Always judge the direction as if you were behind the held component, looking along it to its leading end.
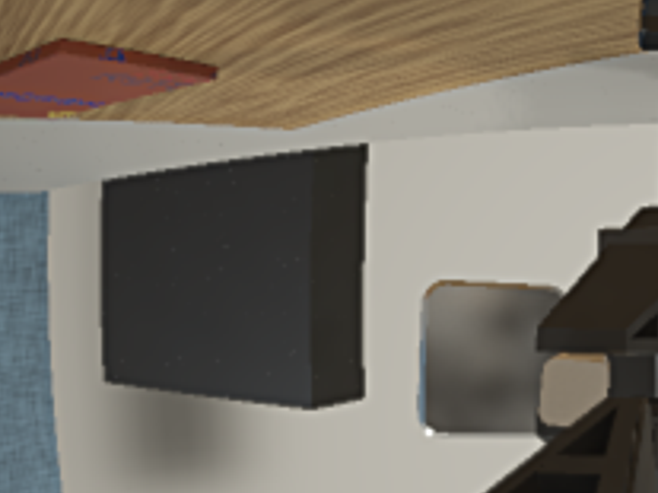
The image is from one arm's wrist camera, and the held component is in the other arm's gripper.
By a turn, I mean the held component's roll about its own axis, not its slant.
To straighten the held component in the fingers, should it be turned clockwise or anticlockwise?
Clockwise
